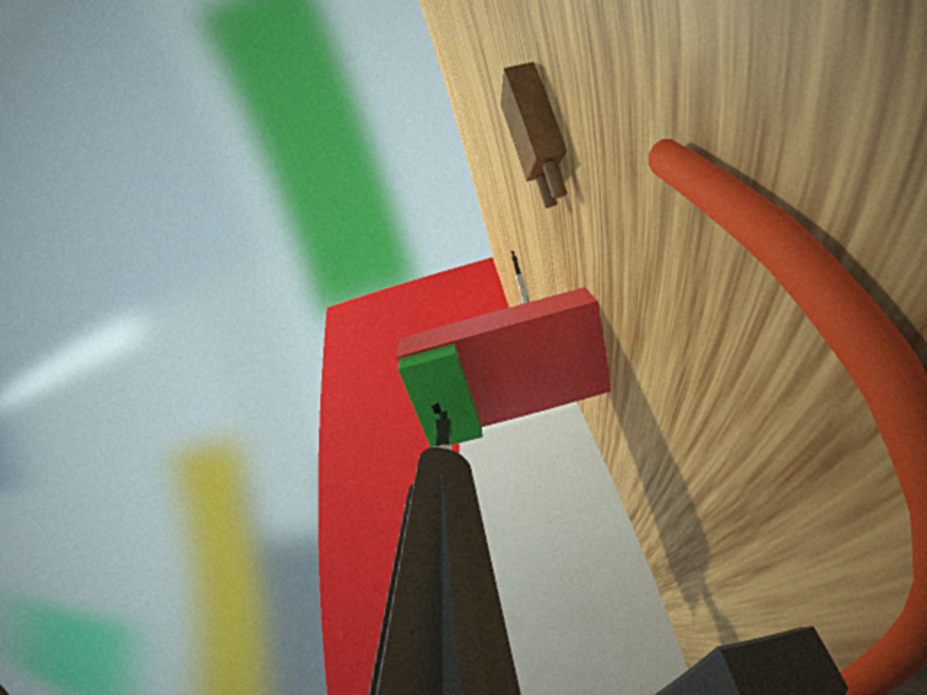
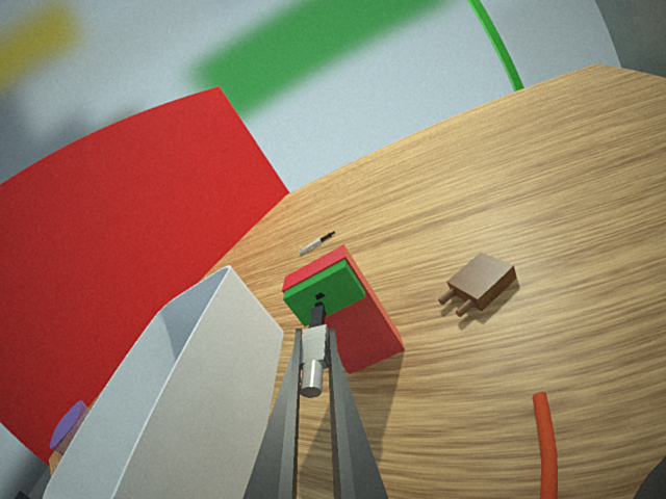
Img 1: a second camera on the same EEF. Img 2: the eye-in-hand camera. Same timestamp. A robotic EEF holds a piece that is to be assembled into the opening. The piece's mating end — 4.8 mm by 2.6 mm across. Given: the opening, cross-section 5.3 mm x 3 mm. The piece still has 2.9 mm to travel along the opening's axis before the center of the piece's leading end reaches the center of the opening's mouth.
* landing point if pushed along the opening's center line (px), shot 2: (319, 300)
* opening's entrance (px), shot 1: (436, 409)
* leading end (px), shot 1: (443, 415)
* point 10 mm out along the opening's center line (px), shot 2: (319, 307)
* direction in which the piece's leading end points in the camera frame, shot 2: [0.03, -0.40, 0.92]
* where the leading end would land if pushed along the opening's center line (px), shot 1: (443, 411)
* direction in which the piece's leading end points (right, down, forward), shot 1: [-0.01, -0.46, 0.89]
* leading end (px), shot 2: (319, 303)
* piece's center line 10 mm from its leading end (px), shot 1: (443, 433)
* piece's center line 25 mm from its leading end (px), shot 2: (316, 336)

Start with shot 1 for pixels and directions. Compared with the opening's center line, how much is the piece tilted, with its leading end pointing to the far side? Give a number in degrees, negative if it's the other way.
-2

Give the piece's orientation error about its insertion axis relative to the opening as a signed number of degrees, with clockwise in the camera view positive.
13°

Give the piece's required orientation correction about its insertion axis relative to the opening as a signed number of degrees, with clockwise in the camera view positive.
-13°

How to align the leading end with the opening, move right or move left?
left
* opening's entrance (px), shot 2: (319, 296)

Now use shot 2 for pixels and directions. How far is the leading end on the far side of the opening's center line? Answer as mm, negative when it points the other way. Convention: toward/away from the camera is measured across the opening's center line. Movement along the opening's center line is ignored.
2.7

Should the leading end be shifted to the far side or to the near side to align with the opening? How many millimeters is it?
2.7 mm to the near side
